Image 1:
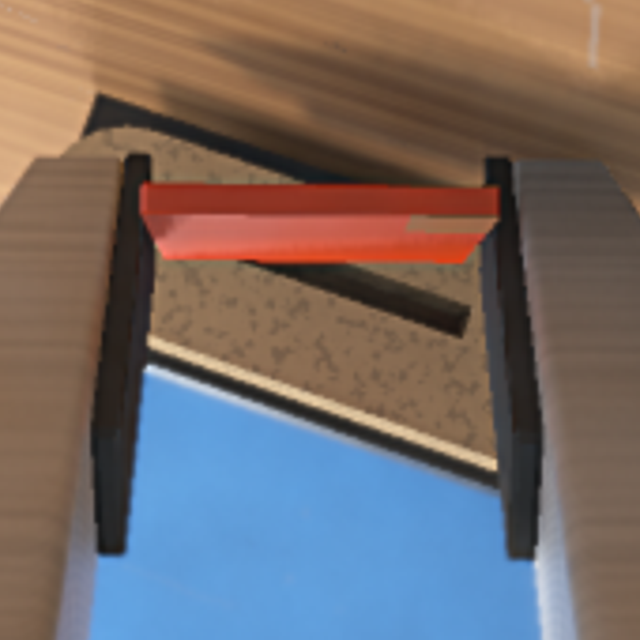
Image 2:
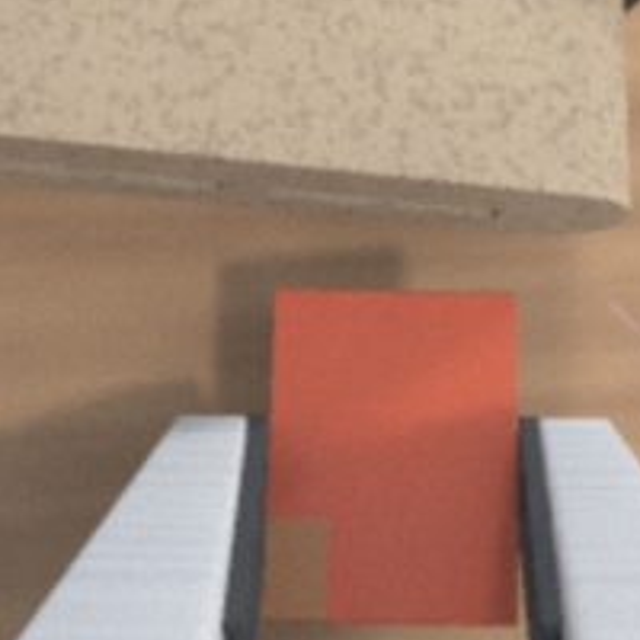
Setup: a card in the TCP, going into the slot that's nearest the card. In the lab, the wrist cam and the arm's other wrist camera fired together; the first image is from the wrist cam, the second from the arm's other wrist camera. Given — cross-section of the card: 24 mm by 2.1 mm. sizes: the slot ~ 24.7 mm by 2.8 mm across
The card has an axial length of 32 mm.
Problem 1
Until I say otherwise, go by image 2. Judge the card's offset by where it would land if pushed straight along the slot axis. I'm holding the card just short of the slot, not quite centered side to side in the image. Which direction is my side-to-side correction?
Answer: Leftward.

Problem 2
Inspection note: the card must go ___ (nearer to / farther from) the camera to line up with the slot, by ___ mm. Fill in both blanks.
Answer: Nearer to, 1.2 mm

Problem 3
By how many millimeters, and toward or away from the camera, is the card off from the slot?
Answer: 1.2 mm away from the camera.
